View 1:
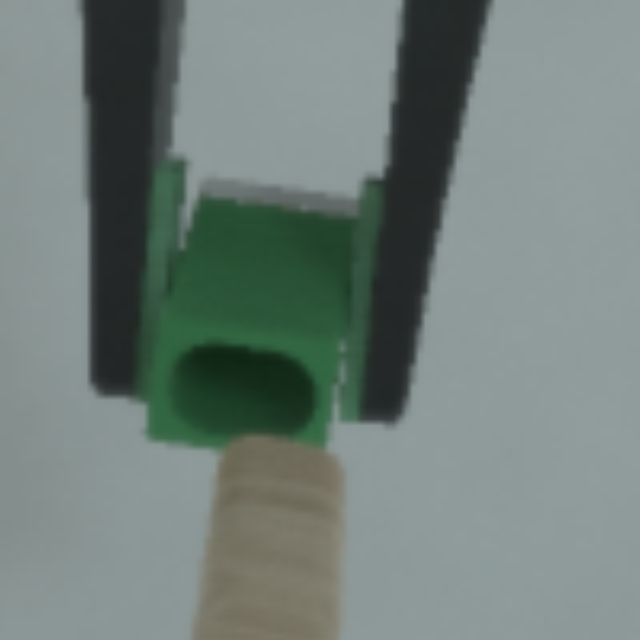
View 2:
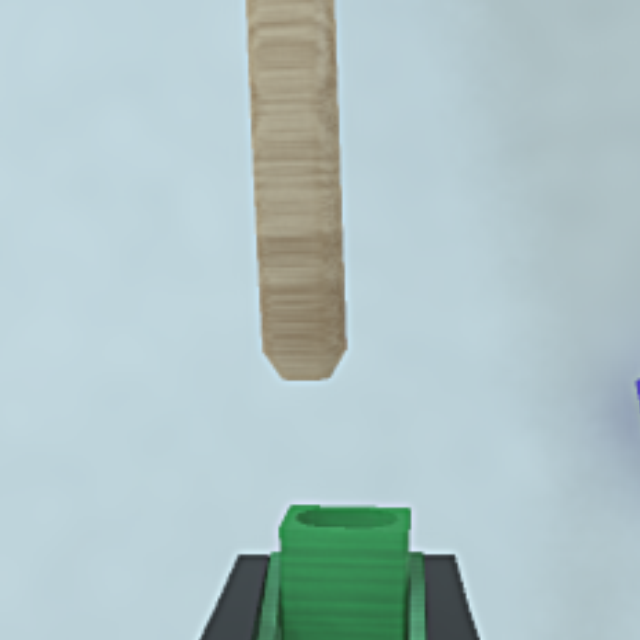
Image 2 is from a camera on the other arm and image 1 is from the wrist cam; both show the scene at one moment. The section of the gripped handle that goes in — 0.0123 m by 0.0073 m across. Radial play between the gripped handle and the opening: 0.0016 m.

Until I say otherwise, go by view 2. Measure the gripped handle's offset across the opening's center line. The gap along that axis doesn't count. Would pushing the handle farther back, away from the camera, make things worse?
No
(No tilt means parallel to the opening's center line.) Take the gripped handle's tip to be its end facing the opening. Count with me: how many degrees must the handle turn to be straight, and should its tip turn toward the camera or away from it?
5.4 degrees, toward the camera.
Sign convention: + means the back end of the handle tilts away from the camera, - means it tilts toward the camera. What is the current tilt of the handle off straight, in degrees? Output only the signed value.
-5.4
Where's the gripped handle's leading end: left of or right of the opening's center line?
Left
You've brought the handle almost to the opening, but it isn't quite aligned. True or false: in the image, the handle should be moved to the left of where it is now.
False
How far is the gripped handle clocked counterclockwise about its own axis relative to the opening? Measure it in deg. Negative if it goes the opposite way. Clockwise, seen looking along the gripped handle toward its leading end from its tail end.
-4.4
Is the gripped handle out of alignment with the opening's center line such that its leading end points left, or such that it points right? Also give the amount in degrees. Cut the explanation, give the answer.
2.5° right
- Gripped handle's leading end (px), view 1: [283, 461]
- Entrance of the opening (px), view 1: [242, 393]
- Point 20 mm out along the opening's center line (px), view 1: [222, 478]
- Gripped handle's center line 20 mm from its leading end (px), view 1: [275, 540]
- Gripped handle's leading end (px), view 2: [306, 376]
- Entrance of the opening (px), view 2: [346, 518]
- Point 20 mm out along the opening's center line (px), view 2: [347, 386]
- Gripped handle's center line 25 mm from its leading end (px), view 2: [298, 203]
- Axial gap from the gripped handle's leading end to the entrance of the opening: 22.0 mm
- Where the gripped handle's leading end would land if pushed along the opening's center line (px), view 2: [306, 523]
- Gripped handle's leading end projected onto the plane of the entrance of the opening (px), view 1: [301, 367]
